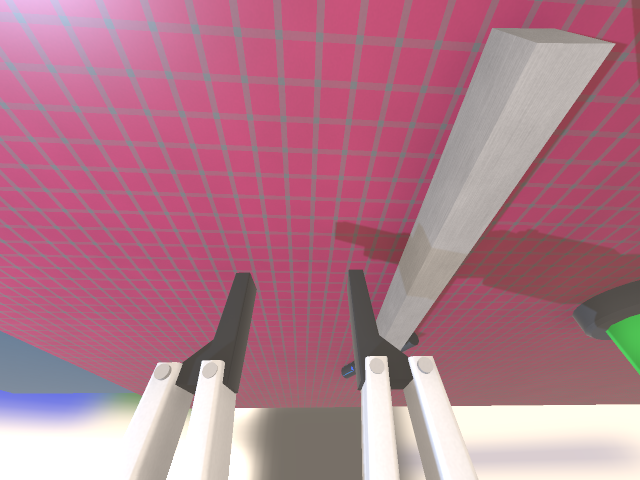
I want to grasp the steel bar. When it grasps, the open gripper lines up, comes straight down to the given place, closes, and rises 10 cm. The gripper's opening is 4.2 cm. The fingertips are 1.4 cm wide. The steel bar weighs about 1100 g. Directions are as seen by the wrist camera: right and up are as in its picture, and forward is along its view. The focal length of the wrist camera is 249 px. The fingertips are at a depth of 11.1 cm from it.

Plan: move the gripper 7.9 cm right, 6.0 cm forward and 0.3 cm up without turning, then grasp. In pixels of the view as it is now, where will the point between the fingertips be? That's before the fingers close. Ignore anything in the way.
(421, 261)

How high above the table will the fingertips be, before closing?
0.6 cm

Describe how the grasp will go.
It's held firmly, and lifts cleanly.
